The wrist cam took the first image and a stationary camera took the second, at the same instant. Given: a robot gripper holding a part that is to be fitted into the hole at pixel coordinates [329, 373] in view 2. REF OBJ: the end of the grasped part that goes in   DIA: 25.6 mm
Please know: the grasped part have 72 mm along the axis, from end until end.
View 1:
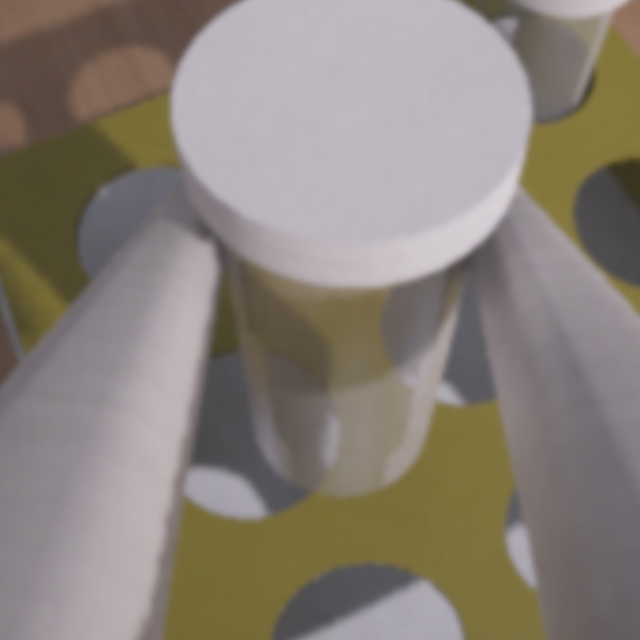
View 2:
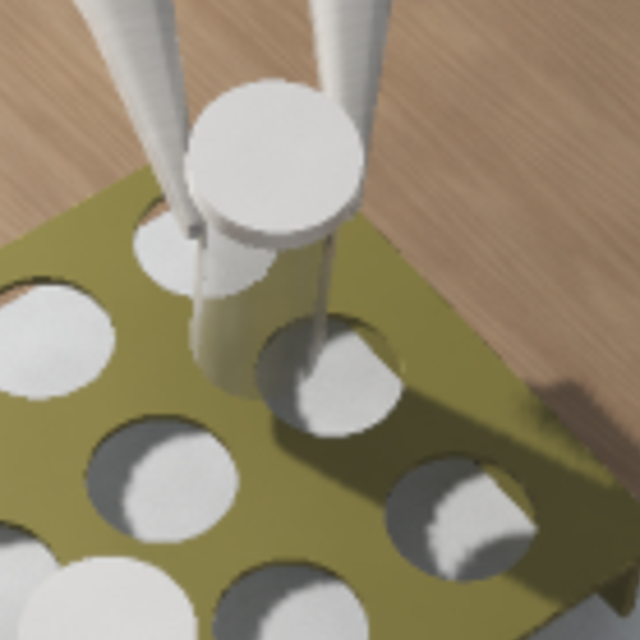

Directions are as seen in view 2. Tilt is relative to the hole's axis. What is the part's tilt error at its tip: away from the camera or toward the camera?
The tip is off by 8° away from the camera.
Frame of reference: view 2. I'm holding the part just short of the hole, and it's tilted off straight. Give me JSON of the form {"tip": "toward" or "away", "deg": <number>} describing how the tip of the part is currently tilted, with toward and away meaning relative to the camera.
{"tip": "away", "deg": 8}
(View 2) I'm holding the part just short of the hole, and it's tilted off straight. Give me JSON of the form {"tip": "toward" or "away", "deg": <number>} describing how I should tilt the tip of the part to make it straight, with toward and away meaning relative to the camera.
{"tip": "toward", "deg": 8}
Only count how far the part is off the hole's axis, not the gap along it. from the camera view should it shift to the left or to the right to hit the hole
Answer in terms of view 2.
to the right
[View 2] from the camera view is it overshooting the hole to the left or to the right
to the left
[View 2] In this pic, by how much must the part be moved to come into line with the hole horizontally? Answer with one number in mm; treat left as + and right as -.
-14.6 mm
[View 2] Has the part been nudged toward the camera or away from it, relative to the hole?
Toward it
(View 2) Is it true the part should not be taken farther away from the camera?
No
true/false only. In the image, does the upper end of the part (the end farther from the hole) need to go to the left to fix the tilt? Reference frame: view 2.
true
